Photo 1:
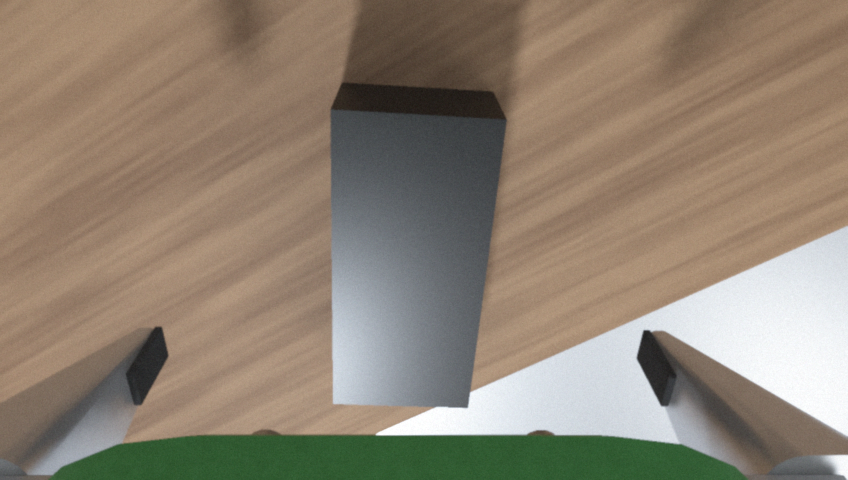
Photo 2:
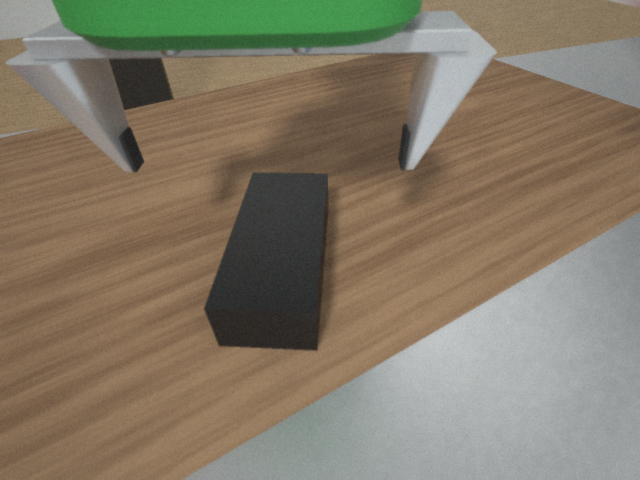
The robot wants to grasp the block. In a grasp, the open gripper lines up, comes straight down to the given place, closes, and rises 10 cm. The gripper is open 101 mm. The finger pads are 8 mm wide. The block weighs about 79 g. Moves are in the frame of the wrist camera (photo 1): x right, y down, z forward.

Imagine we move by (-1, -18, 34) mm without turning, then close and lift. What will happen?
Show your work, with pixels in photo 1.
Open fingertips: (217, 251) and (591, 255)
Their height above the table: 16 mm
Way in: clear.
The fingers overlap it by 9 mm from their tips.
Width at the pads: 39 mm
Once gripped, the pads press on it head-on.
Weight: about 79 g
Center of mass: (409, 255), 3 mm horizontally from the middle of where it's gripped
The pads can hold that.
Answer: It's held firmly, and lifts cleanly.

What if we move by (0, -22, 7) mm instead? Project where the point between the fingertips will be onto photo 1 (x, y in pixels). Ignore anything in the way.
(406, 240)

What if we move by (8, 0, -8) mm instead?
(446, 348)

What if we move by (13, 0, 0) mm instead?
(466, 342)
